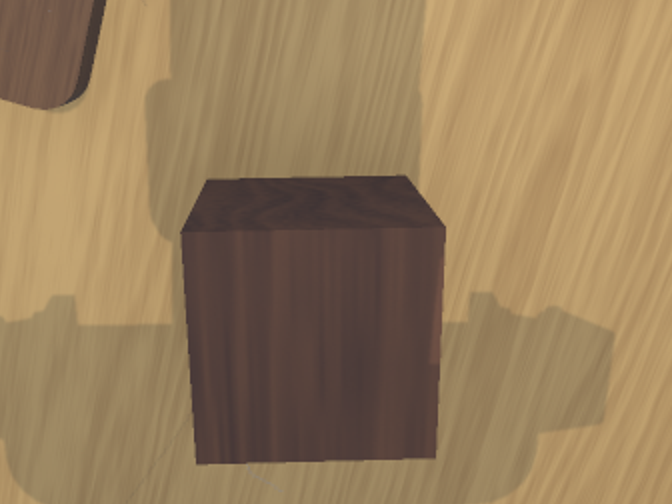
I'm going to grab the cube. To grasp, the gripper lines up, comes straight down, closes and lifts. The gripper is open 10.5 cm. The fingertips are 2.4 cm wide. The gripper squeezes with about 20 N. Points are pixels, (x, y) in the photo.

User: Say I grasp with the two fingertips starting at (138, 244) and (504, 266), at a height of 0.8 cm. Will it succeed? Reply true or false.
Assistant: true
